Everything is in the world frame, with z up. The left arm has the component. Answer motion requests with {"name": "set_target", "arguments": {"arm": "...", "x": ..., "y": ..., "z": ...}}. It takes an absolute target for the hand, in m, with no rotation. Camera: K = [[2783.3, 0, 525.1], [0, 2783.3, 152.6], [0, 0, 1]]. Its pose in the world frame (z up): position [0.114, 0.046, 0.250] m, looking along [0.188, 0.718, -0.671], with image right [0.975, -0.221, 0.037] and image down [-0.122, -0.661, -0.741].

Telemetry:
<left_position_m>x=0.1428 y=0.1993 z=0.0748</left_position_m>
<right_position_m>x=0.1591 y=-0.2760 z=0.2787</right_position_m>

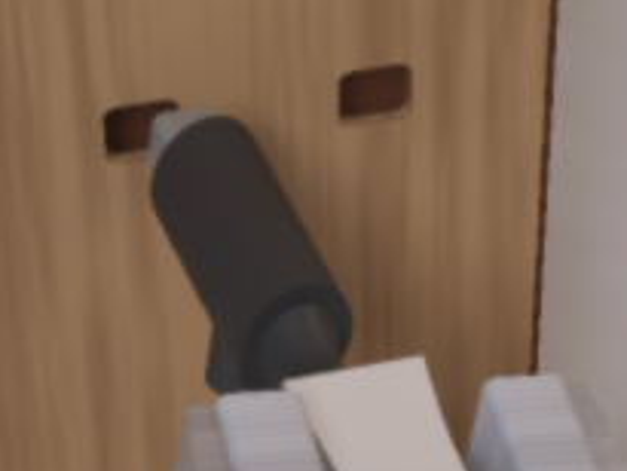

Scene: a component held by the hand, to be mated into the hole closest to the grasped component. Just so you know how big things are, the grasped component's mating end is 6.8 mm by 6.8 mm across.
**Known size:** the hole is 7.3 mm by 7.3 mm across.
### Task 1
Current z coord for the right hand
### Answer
0.2787
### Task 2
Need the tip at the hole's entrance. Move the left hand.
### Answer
{"name": "set_target", "arguments": {"arm": "left", "x": 0.1392, "y": 0.2000, "z": 0.0752}}
